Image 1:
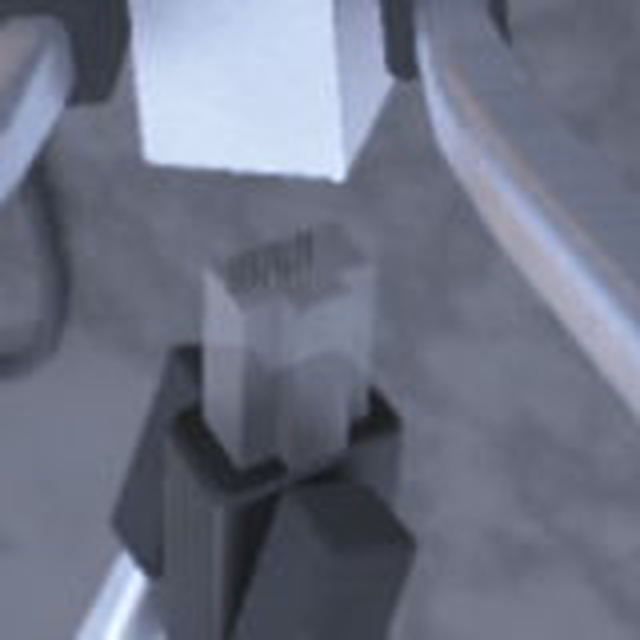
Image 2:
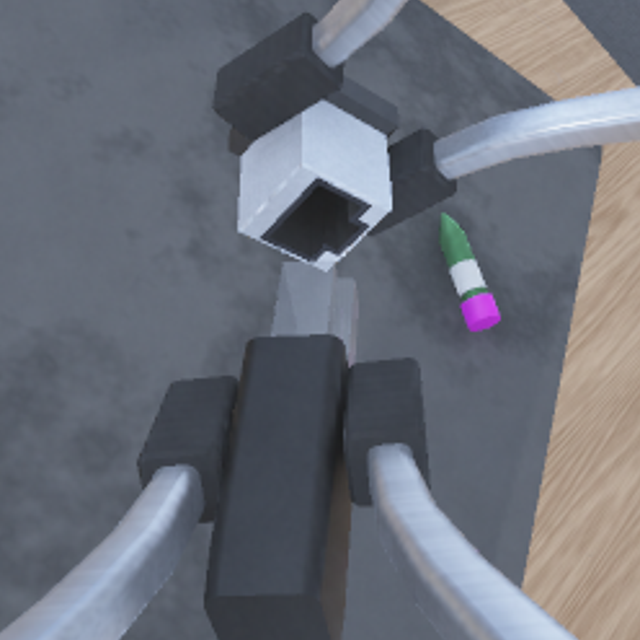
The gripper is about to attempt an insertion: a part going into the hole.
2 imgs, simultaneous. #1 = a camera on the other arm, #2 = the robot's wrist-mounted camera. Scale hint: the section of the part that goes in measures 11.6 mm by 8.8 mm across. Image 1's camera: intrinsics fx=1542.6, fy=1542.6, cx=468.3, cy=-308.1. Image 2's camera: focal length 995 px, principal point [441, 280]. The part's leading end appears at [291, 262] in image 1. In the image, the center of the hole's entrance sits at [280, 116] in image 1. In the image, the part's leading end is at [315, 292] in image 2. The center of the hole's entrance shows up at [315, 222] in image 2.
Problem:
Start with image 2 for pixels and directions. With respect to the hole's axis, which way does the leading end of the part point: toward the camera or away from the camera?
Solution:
Away

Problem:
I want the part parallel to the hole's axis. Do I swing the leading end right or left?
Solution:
Left

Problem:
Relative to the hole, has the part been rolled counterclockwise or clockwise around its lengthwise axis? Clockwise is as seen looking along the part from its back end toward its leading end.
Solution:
Counterclockwise

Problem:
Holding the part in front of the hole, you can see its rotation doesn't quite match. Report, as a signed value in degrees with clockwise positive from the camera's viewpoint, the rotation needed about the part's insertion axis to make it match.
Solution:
+43 degrees
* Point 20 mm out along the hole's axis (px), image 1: [300, 339]
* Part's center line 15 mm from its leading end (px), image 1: [285, 418]
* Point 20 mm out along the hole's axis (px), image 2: [317, 335]
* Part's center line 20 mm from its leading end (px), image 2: [300, 414]
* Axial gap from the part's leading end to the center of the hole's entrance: 12.9 mm
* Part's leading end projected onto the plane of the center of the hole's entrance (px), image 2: [313, 221]
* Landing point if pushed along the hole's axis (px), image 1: [278, 115]
